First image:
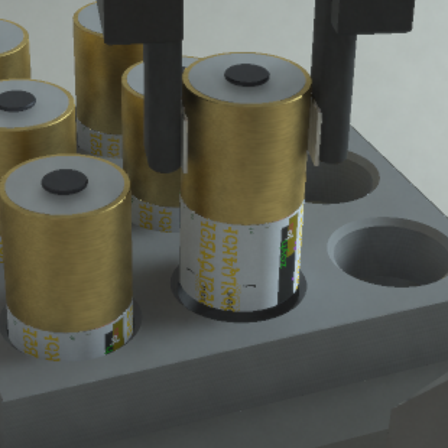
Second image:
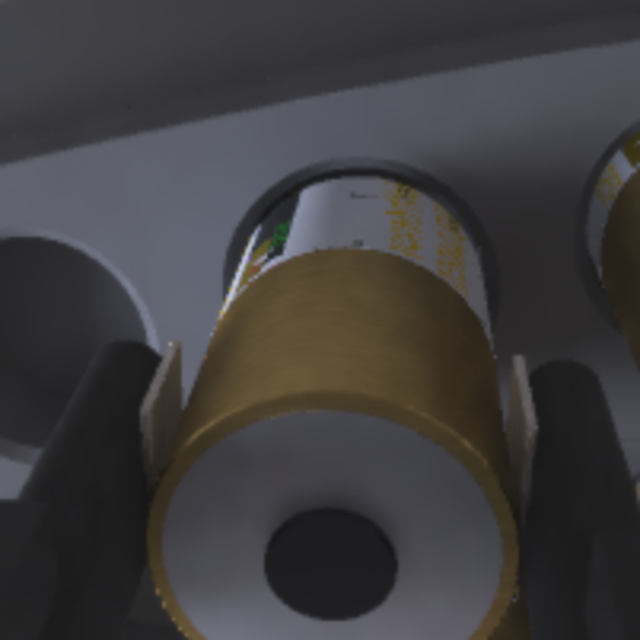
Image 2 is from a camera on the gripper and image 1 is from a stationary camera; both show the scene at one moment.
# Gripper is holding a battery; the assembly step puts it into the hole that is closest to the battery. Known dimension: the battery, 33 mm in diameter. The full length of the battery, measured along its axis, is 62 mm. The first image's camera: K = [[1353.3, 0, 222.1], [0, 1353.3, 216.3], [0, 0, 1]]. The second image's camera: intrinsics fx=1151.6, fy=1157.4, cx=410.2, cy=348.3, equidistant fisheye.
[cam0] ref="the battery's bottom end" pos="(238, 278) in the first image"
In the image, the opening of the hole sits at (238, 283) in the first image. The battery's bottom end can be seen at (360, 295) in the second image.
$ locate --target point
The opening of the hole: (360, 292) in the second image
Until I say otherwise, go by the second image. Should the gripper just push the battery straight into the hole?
Yes. It's lined up and straight, so push it straight in.
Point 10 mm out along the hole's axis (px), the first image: (239, 252)
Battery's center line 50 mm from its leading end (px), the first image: (245, 116)
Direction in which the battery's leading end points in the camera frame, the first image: [-0.03, 0.86, 0.51]
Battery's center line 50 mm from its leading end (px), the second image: (338, 494)
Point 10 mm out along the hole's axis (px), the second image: (357, 322)
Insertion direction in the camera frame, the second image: [0.00, -0.42, 0.91]
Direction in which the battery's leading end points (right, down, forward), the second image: [0.00, -0.42, 0.91]
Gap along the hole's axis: 1.8 mm
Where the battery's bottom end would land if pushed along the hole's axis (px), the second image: (361, 289)
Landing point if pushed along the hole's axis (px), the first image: (238, 283)

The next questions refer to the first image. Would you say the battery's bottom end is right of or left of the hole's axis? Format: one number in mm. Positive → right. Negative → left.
0.0
